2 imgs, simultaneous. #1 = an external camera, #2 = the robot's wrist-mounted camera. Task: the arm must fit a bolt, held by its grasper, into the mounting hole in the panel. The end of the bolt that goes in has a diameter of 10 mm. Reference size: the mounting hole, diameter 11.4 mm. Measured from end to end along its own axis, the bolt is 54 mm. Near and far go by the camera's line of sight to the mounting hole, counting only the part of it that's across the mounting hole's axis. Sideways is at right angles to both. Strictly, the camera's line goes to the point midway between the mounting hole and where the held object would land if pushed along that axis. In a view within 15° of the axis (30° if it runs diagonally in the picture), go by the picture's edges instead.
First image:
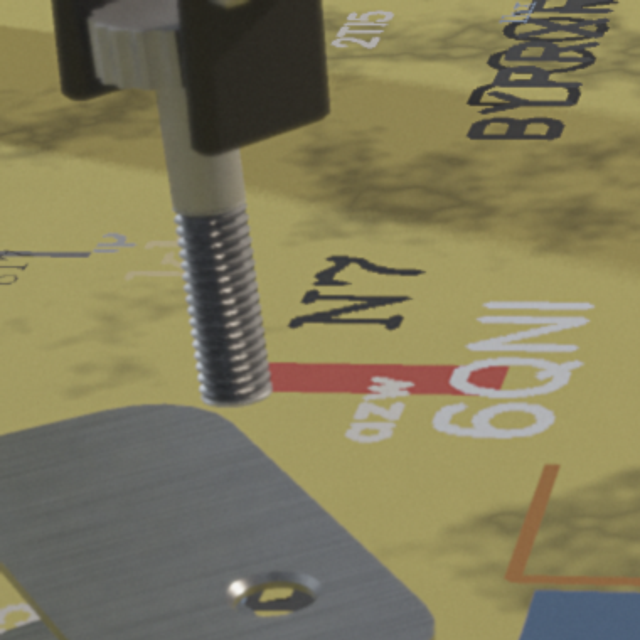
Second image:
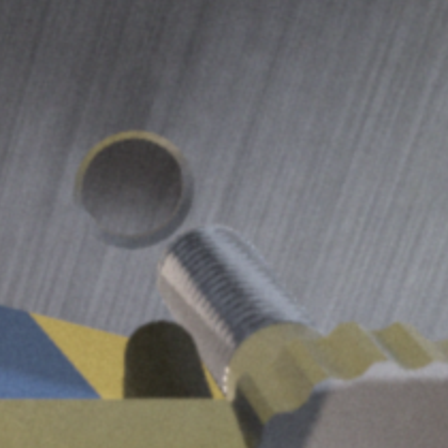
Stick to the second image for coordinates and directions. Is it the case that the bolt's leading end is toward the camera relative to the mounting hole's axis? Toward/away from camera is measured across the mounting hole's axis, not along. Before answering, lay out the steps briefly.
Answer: The second image: tip at [206, 271], mounting hole at [133, 190]
The first image: tip at [237, 396], mounting hole at [273, 593]
Let g be the gap along the axis, d the offset away from the second image's camera, and s the offset to the right in the second image
s ≈ 3.5 mm
In the second image it looks 9.7 mm out along the axis: 0.28 g + 0.96 d - 0.03 s = 9.7
In the first image it looks 27.2 mm out along the axis: 0.89 g + 0.39 d + 0.23 s = 27.2
Solving: g = 28.9 mm, d = 1.8 mm
So: no

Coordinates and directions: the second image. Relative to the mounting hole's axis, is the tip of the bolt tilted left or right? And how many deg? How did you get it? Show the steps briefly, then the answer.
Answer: Tip at [206, 271]
30 mm back along its center line: [292, 390]
If it were straight, that would be at [259, 385]
The difference has a component of 28.2 px right
At about 12.61 px/mm, that's 28.2 / 12.61 = 2.2 mm
Its back end leans asin(2.2 / 30) = 4° that way, so its tip points left
So: 4° left

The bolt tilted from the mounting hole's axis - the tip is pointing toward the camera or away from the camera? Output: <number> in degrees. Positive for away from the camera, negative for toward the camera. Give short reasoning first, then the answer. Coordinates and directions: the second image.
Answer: Tip at [206, 271]
30 mm back along its center line: [292, 390]
If it were straight, that would be at [259, 385]
The difference has a component of 18.3 px away from the camera
At about 11.47 px/mm, that's 18.3 / 11.47 = 1.6 mm
Its back end leans asin(1.6 / 30) = 3° that way, so its tip points toward the camera
So: -3

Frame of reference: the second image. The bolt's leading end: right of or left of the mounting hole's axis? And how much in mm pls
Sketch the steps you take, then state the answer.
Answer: Tip at [206, 271], mounting hole at [133, 190]
Gap along the axis ≈ 28.9 mm
Pushed straight in, it lands at [169, 191]
Its miss has a component of 32.1 px right
Scale that way ≈ 9.15 px/mm
Offset = 32.1 / 9.15 = 3.5 mm
So: 3.5 mm right

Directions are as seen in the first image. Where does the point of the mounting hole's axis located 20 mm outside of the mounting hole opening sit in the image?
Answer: [260, 463]

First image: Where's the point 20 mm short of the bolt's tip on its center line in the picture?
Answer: [216, 255]

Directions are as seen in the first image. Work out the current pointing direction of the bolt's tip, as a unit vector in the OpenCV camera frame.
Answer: [0.07, 0.92, 0.39]

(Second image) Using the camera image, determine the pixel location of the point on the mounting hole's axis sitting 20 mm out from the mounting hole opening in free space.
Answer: [154, 243]

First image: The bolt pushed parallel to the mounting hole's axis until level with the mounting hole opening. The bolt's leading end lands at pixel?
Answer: [256, 584]
